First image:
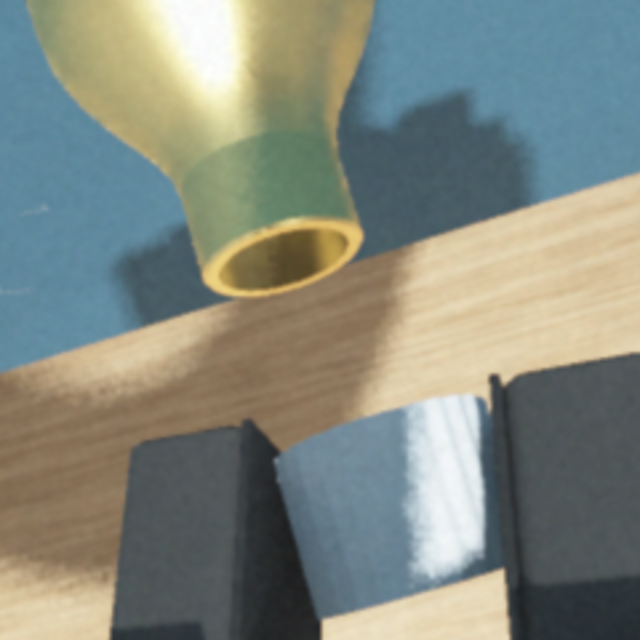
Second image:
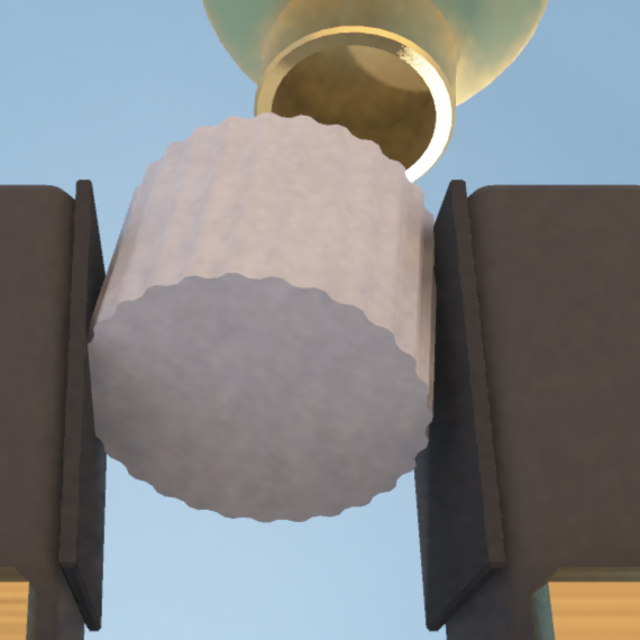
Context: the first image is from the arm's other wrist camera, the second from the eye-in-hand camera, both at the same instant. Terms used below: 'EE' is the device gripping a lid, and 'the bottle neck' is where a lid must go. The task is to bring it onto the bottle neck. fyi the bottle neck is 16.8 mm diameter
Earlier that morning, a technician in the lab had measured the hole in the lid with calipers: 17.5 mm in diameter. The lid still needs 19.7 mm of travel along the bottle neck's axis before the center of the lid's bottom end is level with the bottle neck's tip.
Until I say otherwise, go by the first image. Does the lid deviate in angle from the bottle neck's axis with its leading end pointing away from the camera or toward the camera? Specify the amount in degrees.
0 degrees
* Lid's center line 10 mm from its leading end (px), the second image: (262, 341)
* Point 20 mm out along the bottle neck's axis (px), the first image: (338, 447)
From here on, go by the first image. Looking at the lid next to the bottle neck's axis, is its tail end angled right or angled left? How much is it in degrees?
0 degrees
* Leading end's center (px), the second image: (279, 245)
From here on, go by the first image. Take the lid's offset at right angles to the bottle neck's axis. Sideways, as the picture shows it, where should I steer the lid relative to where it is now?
Further left
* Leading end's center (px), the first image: (379, 433)
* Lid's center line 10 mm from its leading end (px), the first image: (408, 529)
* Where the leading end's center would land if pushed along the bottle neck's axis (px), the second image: (306, 95)
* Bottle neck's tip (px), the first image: (284, 261)
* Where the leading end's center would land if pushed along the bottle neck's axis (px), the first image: (325, 251)
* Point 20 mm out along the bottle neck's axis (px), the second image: (333, 273)
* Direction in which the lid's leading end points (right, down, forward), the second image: [0.16, -0.68, 0.71]
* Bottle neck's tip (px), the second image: (352, 118)
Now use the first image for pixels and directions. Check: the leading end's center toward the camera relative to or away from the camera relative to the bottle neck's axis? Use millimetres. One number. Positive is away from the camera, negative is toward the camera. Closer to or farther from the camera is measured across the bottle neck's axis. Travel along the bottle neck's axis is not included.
0.7
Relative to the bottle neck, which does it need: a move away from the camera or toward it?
toward
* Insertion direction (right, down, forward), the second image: [0.16, -0.68, 0.71]
